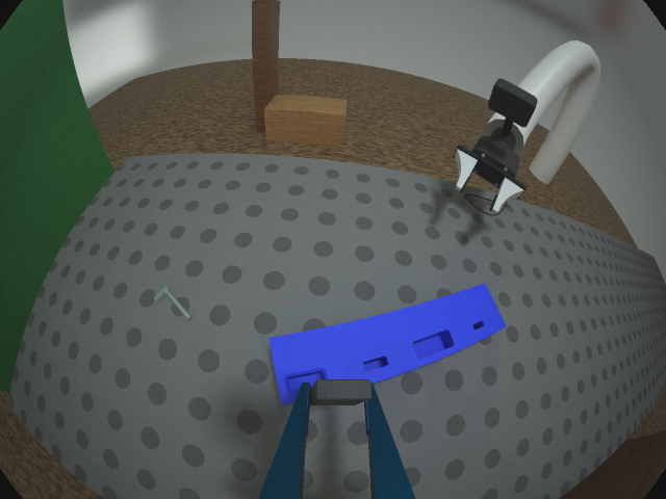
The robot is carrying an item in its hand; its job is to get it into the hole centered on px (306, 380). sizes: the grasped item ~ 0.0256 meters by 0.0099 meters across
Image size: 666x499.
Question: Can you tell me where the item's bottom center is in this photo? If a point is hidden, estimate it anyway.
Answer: (333, 397)
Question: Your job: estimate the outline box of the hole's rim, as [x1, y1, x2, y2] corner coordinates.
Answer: [286, 369, 326, 391]
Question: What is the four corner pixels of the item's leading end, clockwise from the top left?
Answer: (311, 389), (354, 389), (355, 404), (310, 404)
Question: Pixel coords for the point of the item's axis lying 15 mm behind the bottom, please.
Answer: (338, 393)
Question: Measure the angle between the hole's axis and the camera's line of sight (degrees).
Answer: 5
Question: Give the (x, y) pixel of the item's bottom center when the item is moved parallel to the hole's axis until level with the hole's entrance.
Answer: (327, 398)
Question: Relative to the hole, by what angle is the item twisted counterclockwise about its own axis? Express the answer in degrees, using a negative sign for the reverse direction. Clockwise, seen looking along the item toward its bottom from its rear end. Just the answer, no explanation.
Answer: -15
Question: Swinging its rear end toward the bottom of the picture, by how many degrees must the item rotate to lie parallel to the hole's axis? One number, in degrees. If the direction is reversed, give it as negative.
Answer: 6
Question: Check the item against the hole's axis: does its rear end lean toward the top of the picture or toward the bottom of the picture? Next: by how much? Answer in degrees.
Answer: 6° up
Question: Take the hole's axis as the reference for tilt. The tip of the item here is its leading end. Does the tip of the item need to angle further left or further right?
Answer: Further right
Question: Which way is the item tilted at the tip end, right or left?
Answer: Left
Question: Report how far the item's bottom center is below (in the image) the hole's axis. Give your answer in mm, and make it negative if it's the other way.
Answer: 13
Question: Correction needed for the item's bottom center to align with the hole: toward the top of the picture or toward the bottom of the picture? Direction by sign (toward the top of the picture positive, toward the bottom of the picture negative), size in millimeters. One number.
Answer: 13
